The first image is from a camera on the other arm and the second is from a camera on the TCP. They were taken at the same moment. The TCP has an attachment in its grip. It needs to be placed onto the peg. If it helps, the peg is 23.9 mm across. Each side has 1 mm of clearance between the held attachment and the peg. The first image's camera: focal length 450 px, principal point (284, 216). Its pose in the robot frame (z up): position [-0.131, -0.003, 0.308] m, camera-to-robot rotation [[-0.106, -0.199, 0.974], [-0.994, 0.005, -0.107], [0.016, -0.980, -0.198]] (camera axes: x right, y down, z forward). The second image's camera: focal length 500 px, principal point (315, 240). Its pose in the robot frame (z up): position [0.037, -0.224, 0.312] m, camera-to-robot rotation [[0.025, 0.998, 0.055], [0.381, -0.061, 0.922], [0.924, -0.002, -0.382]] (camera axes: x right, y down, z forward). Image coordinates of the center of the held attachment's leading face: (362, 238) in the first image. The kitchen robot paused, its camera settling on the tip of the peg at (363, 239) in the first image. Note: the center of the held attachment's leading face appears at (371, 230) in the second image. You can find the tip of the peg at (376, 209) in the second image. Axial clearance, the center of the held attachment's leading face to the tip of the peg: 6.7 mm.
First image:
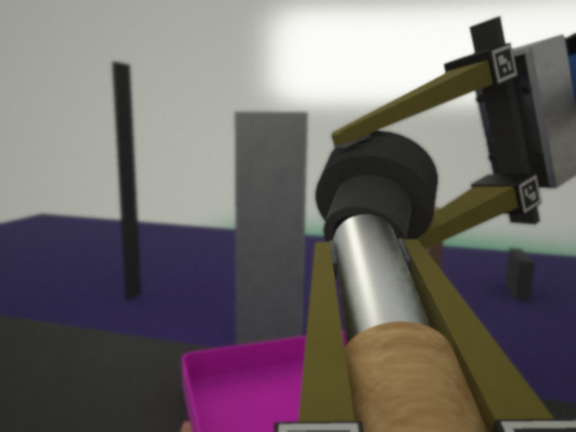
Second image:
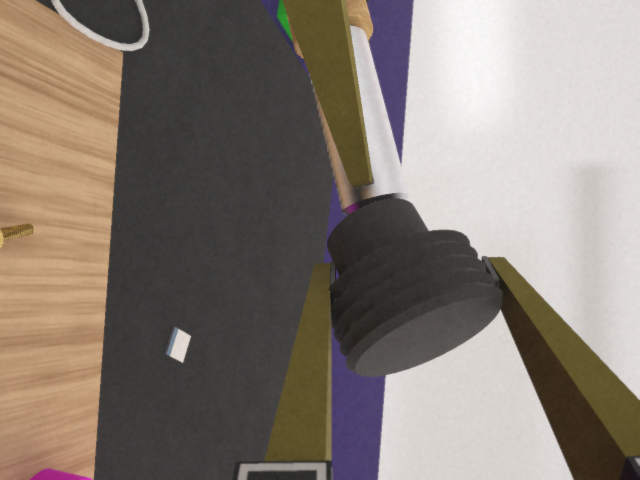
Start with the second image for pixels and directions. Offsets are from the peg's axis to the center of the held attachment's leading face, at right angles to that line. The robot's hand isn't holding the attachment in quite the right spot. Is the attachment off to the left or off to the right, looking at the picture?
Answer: It's off to the left.

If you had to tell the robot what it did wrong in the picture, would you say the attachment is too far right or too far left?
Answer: I'd say it's too far left.

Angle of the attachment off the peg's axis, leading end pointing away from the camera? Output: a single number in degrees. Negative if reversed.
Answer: 21

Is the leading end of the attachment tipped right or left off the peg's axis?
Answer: left

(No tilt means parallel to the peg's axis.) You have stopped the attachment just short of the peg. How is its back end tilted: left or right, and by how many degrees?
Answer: Right, 12°
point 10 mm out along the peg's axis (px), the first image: (360, 227)
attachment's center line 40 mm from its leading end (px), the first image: (379, 179)
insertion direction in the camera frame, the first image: [-0.03, 0.45, -0.89]
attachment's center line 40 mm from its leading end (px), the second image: (423, 330)
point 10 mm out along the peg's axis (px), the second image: (383, 236)
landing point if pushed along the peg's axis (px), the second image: (367, 212)
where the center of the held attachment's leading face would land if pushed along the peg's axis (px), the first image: (365, 246)
